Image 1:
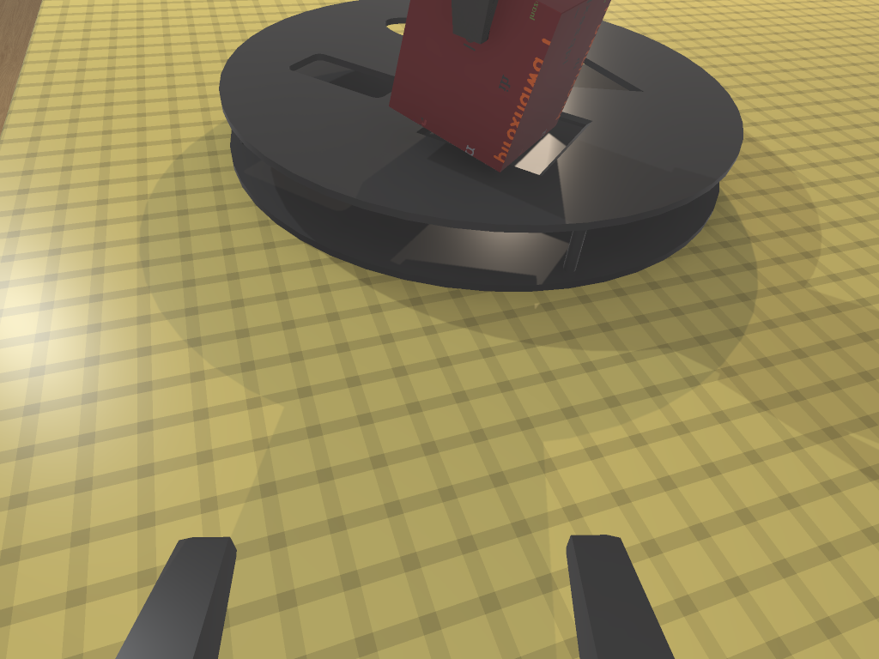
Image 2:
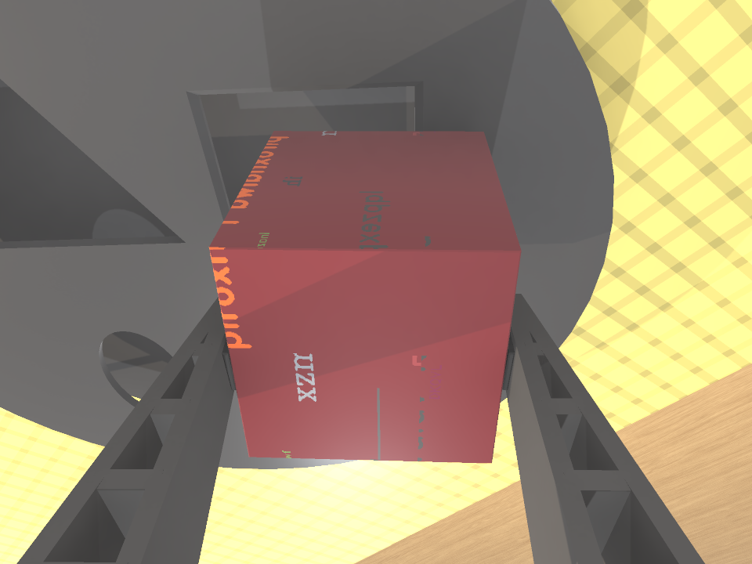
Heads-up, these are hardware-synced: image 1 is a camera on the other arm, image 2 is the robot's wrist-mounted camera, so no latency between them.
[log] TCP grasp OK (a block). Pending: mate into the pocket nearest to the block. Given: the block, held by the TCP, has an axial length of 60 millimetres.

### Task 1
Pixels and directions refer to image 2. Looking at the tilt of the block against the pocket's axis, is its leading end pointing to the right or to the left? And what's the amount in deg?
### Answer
right, 3°
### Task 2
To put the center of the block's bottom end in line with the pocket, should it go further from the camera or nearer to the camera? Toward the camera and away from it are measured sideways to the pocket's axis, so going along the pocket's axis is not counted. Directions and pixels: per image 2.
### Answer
nearer
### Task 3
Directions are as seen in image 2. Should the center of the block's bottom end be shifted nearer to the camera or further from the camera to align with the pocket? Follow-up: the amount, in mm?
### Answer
nearer, 5.4 mm
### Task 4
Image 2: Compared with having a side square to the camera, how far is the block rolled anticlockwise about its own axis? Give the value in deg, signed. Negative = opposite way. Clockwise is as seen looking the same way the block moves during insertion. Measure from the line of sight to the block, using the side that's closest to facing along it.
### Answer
5
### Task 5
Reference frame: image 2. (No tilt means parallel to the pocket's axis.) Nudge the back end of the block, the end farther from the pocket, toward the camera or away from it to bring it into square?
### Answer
Away from it
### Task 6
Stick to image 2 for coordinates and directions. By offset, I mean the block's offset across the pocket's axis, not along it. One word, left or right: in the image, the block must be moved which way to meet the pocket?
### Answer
left
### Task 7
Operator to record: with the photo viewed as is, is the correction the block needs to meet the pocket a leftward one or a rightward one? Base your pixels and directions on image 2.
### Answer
Leftward
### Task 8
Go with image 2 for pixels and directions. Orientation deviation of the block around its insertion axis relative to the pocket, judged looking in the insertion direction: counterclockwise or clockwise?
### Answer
clockwise
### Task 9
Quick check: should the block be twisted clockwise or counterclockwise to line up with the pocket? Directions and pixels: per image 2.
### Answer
counterclockwise
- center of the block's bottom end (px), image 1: (476, 116)
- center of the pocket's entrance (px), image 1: (507, 126)
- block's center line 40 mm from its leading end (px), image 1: (507, 20)
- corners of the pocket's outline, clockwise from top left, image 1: (422, 131), (481, 88), (587, 121), (539, 172)
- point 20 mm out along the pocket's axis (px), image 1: (514, 81)
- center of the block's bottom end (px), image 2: (379, 224)
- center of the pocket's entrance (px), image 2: (317, 184)
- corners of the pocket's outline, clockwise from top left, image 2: (196, 98), (415, 89), (415, 254), (241, 260)
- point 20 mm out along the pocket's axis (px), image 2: (311, 230)
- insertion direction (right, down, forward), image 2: [0.01, -0.70, 0.71]
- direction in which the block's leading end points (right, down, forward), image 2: [0.04, -0.55, 0.84]
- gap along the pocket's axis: 8.6 mm
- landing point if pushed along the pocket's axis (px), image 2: (379, 205)
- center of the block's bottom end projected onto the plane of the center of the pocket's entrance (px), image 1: (473, 136)
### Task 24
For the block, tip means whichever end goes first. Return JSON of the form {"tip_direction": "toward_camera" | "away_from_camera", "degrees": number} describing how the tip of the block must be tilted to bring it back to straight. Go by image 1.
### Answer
{"tip_direction": "toward_camera", "degrees": 3}
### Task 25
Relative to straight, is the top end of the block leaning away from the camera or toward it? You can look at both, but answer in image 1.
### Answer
It leans 3 degrees toward the camera.
